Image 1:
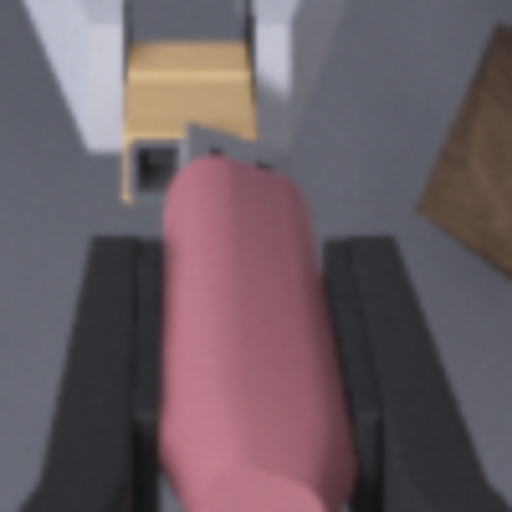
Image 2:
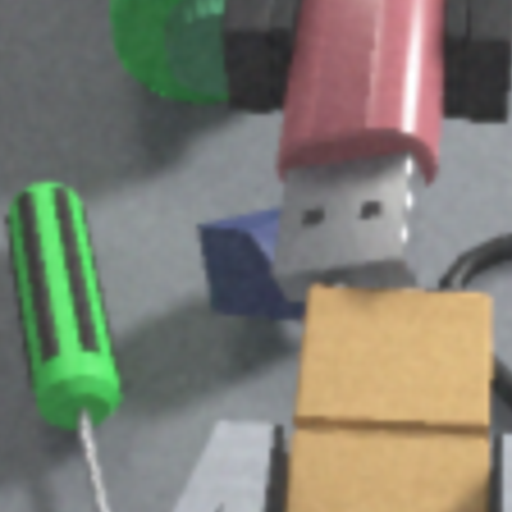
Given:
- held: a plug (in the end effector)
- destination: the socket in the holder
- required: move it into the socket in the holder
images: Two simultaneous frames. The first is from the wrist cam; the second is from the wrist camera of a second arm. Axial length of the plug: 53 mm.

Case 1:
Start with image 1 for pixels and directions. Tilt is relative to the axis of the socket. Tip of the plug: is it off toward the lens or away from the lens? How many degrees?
Away from the lens, 3°
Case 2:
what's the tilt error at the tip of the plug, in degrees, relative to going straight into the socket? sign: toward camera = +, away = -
-3°
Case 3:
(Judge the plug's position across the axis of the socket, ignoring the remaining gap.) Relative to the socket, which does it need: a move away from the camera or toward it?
away
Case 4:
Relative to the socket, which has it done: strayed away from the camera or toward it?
toward
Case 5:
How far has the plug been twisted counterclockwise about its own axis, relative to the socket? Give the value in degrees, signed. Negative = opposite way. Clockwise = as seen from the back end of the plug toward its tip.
-17
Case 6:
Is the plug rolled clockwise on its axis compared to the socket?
yes
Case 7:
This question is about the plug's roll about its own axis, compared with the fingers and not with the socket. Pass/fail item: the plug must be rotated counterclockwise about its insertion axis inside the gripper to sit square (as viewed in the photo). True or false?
True
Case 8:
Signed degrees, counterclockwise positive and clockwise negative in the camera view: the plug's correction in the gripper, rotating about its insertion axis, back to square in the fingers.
17°
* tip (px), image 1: (233, 155)
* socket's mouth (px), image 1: (190, 170)
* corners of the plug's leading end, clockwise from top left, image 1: (187, 119), (290, 151), (279, 191), (175, 158)
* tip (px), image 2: (344, 282)
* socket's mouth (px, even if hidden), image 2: (399, 315)
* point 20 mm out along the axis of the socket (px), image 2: (409, 147)
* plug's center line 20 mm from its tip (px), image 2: (362, 108)
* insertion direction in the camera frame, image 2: [-0.01, 0.71, -0.71]
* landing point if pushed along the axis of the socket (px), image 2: (343, 295)
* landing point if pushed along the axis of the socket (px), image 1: (232, 148)
